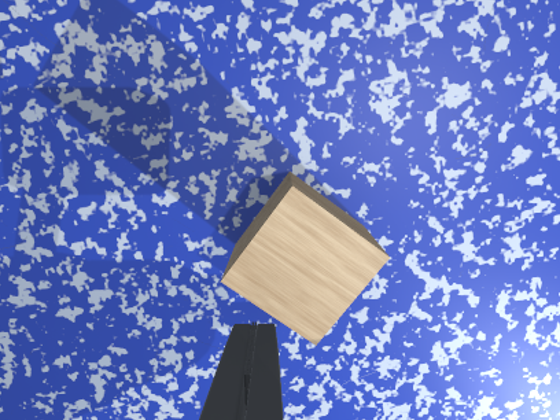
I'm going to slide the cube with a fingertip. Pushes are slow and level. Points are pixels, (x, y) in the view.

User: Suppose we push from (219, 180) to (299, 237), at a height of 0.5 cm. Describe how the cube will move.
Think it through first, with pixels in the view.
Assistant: In the view, it goes mostly right.
The center of mass is at (301, 250). Projected to the push's height, it's at (299, 238).
The push's line passes through the center of mass.
Pushing right, through the center of mass, slides it with almost no turn.
Answer: It slides along with almost no turn.
